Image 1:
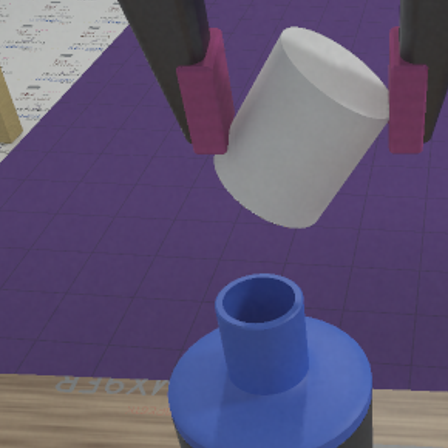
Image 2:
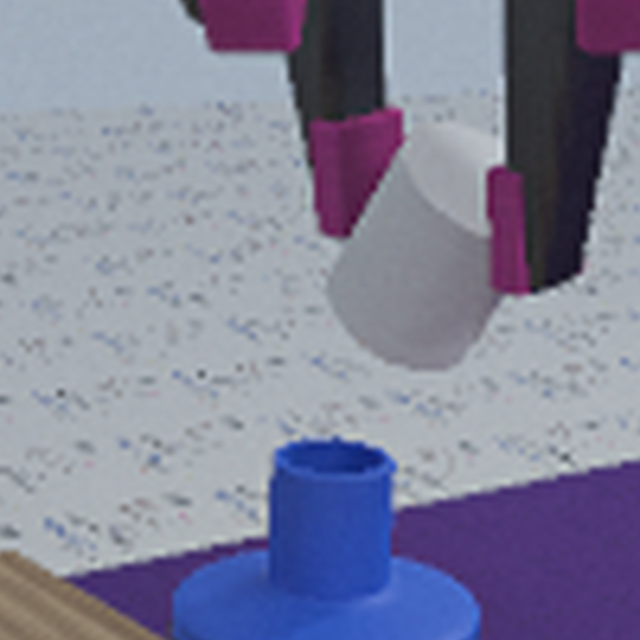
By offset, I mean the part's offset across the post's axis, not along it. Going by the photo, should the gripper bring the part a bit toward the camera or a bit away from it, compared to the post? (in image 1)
A bit toward the camera, 6.9 mm.

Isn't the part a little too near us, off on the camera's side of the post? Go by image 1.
No

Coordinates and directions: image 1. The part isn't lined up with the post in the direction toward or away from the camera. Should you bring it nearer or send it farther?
Nearer

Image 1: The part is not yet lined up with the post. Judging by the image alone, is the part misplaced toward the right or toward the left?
Toward the right

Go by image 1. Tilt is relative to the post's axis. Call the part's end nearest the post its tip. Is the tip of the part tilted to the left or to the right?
The tip is tilted to the left.

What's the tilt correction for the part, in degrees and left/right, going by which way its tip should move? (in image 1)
33° right

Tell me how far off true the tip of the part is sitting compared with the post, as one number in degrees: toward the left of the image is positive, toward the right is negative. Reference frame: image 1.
33°

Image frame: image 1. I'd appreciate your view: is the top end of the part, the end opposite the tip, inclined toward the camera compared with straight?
Yes

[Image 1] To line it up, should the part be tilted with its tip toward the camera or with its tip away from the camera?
Tilt it 7° with its tip toward the camera.
